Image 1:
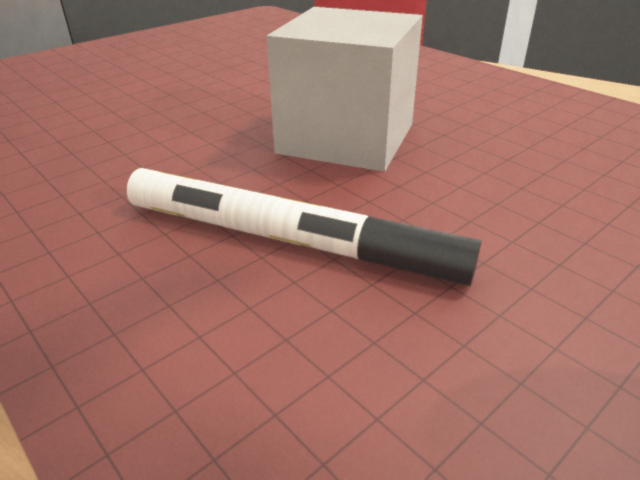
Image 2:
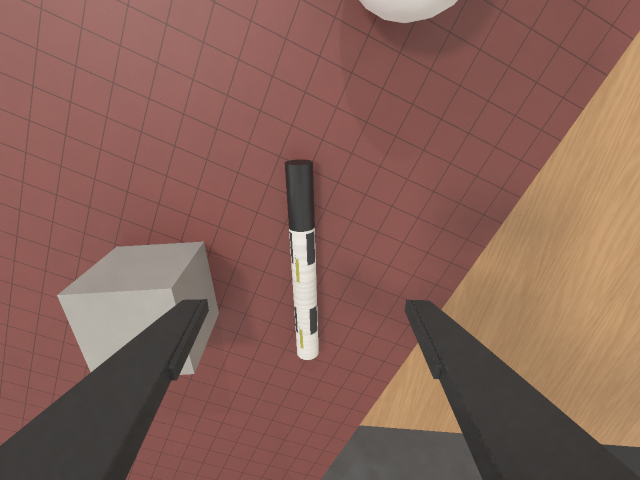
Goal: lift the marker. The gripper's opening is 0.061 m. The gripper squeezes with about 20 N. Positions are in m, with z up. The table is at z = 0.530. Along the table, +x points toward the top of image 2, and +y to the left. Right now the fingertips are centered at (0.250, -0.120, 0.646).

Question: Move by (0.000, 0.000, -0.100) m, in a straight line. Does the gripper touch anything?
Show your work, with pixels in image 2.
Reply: Path of the gripper's tip: (307, 304) to (308, 204)
Height above the table: 0.116 m to 0.016 m
Nothing is in the way.
Answer: No

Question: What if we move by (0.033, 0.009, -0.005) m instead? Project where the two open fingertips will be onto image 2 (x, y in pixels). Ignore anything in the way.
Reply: (164, 197) and (381, 200)

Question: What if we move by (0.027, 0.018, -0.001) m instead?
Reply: (131, 223) and (350, 225)
